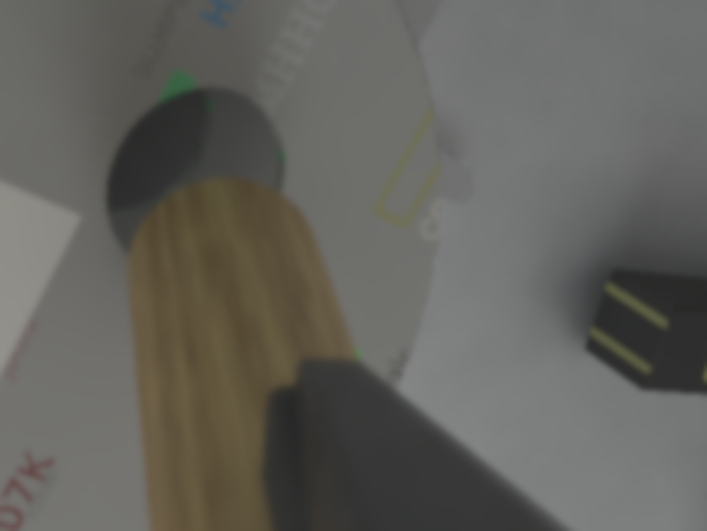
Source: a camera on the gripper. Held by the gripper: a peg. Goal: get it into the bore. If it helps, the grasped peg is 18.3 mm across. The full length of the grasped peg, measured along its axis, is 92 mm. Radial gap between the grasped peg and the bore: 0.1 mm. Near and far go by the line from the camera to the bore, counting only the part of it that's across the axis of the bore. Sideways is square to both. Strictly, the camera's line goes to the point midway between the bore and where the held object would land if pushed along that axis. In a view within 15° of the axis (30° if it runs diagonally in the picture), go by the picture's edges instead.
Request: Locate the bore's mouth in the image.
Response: (196, 183)
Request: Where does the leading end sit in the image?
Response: (222, 264)
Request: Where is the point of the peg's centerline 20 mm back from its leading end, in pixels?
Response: (239, 343)
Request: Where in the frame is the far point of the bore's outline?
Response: (258, 237)
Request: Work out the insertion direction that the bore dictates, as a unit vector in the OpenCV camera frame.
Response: [-0.35, -0.49, 0.80]
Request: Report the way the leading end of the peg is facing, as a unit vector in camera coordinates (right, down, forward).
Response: [0.00, -0.48, 0.88]
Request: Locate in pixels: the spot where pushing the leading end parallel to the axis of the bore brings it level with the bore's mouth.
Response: (210, 254)
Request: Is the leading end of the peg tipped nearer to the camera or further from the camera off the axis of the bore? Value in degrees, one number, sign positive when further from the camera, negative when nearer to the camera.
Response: +17
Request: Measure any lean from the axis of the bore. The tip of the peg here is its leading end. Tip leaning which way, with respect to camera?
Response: Away from the camera.
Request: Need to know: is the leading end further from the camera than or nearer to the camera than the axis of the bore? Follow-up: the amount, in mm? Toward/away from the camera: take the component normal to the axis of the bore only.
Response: Further, 6 mm
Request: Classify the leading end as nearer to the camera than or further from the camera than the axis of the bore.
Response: Further
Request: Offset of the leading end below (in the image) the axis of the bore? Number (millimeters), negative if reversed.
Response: +4
